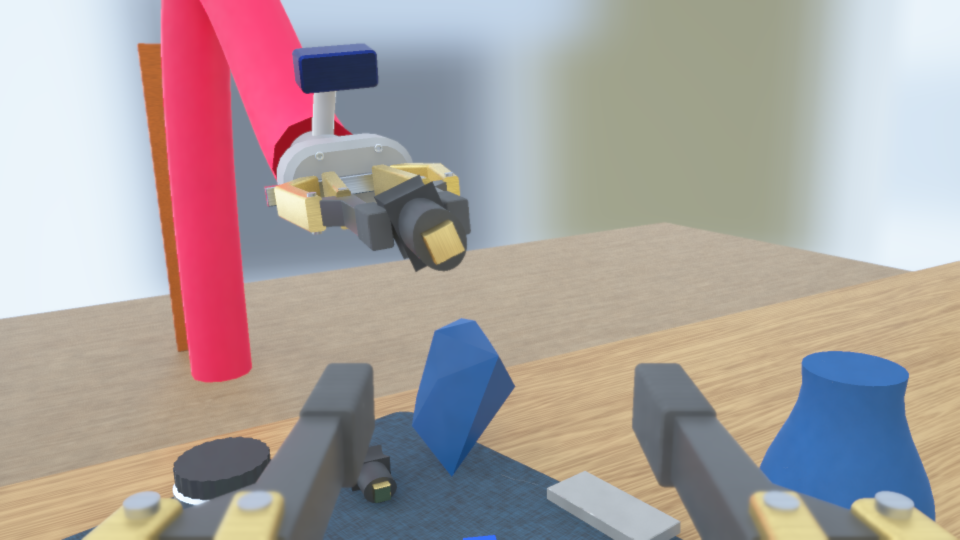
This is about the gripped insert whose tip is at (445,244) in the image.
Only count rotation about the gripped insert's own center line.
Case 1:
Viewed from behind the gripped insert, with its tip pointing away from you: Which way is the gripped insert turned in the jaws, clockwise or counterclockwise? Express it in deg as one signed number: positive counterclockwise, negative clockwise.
-18
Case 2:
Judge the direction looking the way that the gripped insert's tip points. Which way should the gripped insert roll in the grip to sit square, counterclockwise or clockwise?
counterclockwise
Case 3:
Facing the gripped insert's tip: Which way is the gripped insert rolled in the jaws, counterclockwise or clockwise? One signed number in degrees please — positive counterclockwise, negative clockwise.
18
